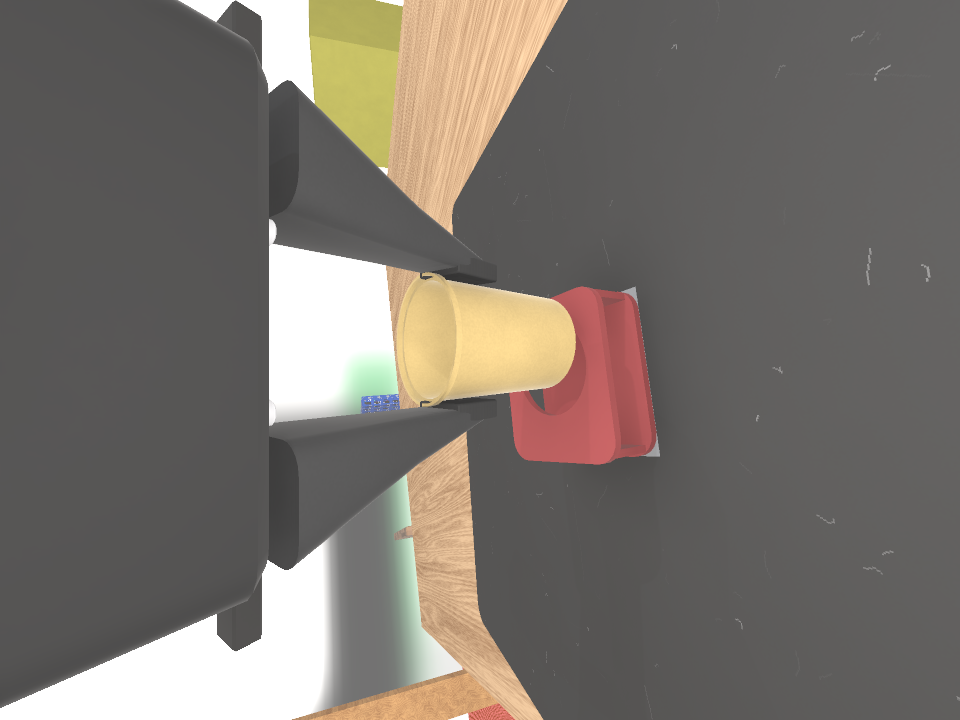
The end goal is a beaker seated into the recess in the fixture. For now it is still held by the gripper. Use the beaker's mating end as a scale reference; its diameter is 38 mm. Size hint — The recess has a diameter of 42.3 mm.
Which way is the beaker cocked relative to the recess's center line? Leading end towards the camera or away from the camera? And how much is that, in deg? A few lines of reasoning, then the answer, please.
Leading end at (542, 343)
50 mm back along its center line: (437, 340)
If it were straight, that would be at (437, 340)
The difference has a component of 0.0 px away from the camera
At about 1.33 px/mm, that's 0.0 / 1.33 = 0.0 mm
Its rear end leans asin(0.0 / 50) = 0° that way
So: 0°
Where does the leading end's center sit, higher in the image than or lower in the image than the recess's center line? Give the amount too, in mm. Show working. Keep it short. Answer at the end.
Leading end at (542, 343), recess at (549, 367)
Gap along the axis ≈ 7.0 mm
Pushed straight in, it lands at (554, 343)
Its miss has a component of 23.5 px up in the image
Scale that way ≈ 2.29 px/mm
Offset = 23.5 / 2.29 = 10.3 mm
So: 10.3 mm higher
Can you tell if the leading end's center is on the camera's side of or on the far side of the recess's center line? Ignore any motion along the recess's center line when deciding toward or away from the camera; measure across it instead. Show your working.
Leading end at (542, 343), recess at (549, 367)
Gap along the axis ≈ 7.0 mm
Pushed straight in, it lands at (554, 343)
Its miss has a component of 4.9 px towards the camera
Scale that way ≈ 1.61 px/mm
Offset = 4.9 / 1.61 = 3.0 mm
So: camera's side
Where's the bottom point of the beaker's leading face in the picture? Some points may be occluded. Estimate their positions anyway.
(541, 388)
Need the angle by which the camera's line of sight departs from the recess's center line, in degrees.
47
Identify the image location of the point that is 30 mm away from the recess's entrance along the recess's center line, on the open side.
(493, 368)
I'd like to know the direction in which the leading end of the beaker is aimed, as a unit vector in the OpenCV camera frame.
[0.83, 0.00, 0.56]
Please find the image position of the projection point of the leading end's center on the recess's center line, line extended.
(537, 367)
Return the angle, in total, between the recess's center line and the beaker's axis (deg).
0
